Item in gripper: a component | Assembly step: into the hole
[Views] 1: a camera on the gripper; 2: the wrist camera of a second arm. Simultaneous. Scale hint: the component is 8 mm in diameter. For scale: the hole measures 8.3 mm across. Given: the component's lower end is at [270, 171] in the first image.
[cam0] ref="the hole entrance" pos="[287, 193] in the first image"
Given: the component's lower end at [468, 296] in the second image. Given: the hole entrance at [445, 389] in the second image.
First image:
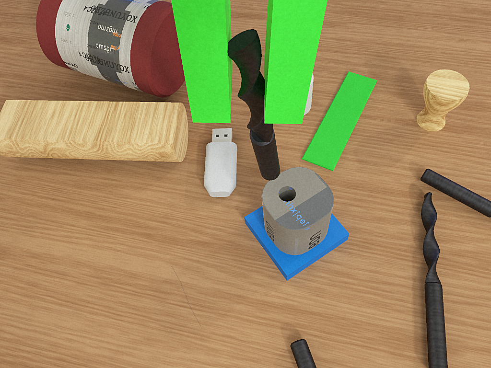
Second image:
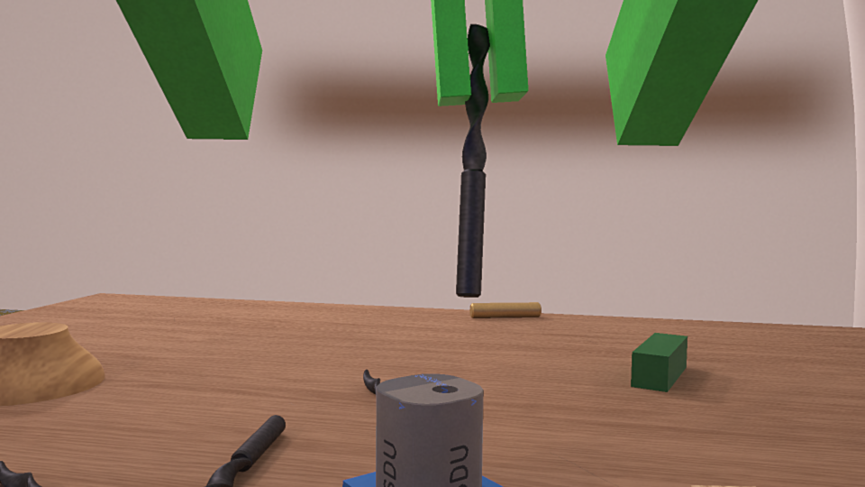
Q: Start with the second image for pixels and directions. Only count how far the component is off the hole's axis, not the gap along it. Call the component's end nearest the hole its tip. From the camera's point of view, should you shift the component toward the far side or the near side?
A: The near side

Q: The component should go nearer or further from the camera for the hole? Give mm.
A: Nearer, 5 mm.

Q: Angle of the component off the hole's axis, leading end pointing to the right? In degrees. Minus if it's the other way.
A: -2

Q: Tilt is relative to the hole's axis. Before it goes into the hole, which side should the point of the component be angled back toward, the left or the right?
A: It should be angled back toward the right.

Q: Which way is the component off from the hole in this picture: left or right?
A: right

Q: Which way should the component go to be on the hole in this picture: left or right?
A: left

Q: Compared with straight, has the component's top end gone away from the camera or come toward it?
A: Away
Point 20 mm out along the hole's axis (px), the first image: [287, 171]
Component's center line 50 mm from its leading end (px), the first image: [259, 120]
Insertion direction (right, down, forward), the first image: [0.07, 0.50, 0.86]
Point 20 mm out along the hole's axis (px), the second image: [446, 325]
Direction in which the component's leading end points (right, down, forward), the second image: [-0.05, 0.99, -0.16]
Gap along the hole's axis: 0.028 m
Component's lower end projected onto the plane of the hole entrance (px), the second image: [466, 384]
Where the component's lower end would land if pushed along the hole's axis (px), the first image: [272, 203]
